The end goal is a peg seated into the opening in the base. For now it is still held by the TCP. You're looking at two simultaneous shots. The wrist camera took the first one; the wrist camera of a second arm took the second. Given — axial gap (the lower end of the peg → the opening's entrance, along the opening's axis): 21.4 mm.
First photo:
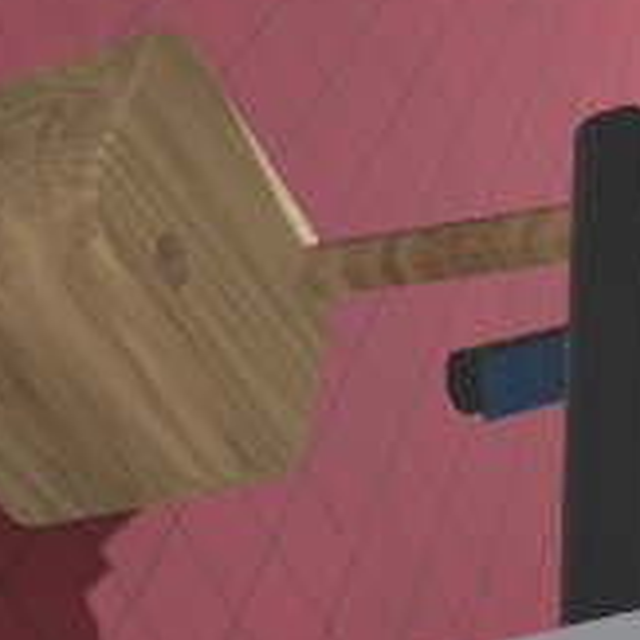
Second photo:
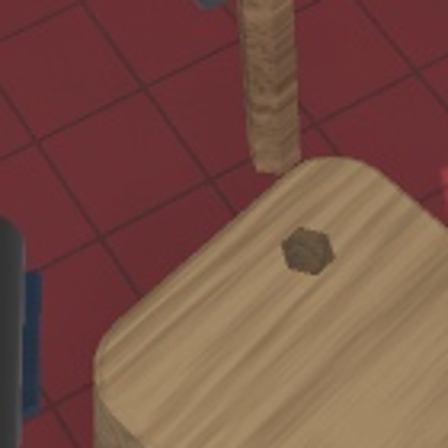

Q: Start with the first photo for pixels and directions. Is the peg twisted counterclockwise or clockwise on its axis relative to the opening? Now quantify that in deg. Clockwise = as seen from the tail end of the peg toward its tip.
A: 0 deg
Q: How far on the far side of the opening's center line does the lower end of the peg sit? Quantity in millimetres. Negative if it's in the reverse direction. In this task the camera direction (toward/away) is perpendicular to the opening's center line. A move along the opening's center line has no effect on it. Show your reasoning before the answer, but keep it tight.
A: The first photo: tip at (312, 270), opening at (172, 259)
The second photo: tip at (274, 155), opening at (307, 251)
Let g be the gap along the axis, d the offset away from the first photo's camera, and s the offset downward in the first photo
s ≈ 6.0 mm
In the first photo it looks 16.4 mm out along the axis: 0.87 g + 0.5 d - 0.01 s = 16.4
In the second photo it looks 11.7 mm out along the axis: 0.47 g - 0.81 d - 0.34 s = 11.7
Solving: g = 21.5 mm, d = -4.5 mm
Answer: -4.5
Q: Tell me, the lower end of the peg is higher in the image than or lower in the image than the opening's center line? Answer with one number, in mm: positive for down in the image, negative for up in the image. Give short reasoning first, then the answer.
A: Tip at (312, 270), opening at (172, 259)
Gap along the axis ≈ 21.4 mm
Pushed straight in, it lands at (169, 308)
Its miss has a component of 46.0 px down in the image
Scale that way ≈ 7.7 px/mm
Offset = 46.0 / 7.7 = 6.0 mm
Answer: 6.0
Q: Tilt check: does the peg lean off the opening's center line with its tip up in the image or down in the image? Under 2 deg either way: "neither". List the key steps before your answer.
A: Tip at (312, 270)
30 mm back along its center line: (527, 239)
If it were straight, that would be at (534, 209)
The difference has a component of 25.5 px down in the image
At about 8.49 px/mm, that's 25.5 / 8.49 = 3.0 mm
Its tail end leans asin(3.0 / 30) = 6° that way, so its tip points up in the image
Answer: Up
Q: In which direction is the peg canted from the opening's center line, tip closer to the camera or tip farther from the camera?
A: Farther
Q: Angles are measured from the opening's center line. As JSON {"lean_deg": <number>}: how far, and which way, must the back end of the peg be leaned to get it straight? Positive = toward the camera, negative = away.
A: {"lean_deg": -8}
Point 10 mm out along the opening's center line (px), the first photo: (236, 242)
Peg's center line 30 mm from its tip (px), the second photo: (264, 4)
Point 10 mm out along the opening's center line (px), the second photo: (315, 218)
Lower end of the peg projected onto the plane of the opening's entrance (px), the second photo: (262, 229)
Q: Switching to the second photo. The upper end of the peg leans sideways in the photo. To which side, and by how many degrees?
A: Left, 8°
